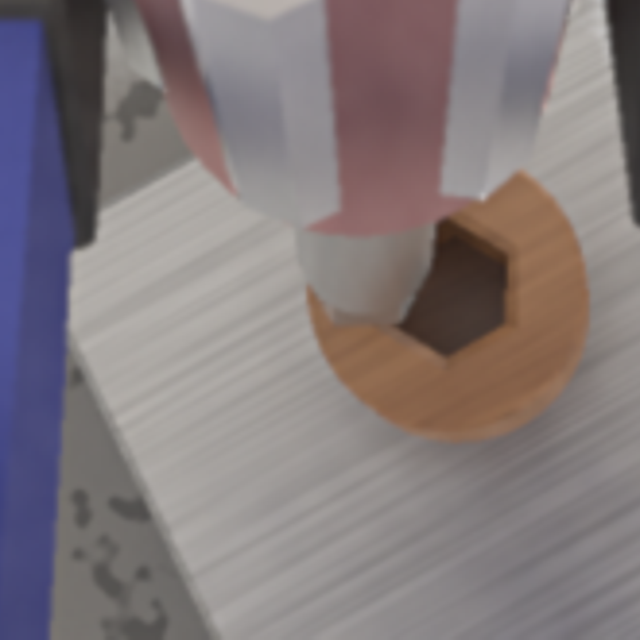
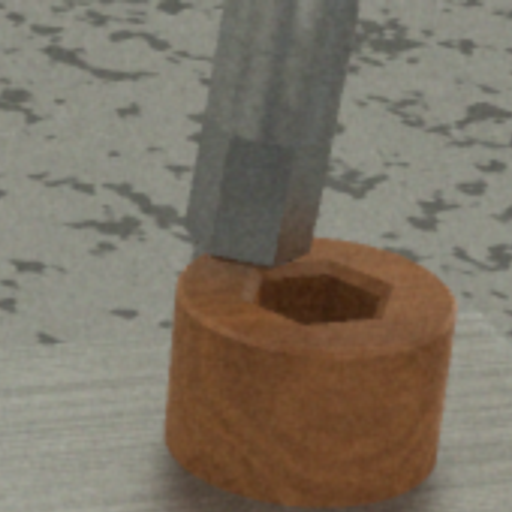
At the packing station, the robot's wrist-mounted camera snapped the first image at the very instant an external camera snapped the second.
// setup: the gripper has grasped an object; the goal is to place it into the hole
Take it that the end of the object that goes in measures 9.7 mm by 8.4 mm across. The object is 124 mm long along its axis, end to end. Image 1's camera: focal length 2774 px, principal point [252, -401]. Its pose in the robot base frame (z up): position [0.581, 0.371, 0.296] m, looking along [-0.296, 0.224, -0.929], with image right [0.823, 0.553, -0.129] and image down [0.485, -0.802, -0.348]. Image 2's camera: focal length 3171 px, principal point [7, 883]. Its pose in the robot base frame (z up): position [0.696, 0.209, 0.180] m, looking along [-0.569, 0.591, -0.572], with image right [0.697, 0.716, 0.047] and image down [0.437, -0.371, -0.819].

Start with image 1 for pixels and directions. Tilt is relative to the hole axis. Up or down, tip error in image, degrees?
Down 2°
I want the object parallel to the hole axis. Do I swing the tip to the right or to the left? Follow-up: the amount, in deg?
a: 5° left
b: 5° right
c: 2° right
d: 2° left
b
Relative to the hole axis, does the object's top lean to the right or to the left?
Right
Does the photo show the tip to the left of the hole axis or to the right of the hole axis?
Left
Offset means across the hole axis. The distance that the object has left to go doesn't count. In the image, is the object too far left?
Yes
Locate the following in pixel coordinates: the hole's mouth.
[445, 285]
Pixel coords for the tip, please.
[365, 268]
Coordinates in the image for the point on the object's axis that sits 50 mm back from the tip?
[359, 127]
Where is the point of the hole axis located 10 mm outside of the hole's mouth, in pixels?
[436, 269]
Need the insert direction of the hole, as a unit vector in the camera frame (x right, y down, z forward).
[0.13, 0.35, 0.93]
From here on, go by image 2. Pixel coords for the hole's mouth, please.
[317, 291]
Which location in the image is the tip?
[245, 247]
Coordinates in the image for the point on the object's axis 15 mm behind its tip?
[282, 55]
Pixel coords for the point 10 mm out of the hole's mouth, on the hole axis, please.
[331, 165]
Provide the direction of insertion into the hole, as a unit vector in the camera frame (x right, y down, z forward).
[-0.05, 0.82, 0.57]
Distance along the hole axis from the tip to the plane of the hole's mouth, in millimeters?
2.3 mm
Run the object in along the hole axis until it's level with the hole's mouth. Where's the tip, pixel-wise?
[242, 275]
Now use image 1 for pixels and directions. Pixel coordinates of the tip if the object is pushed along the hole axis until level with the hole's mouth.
[368, 272]
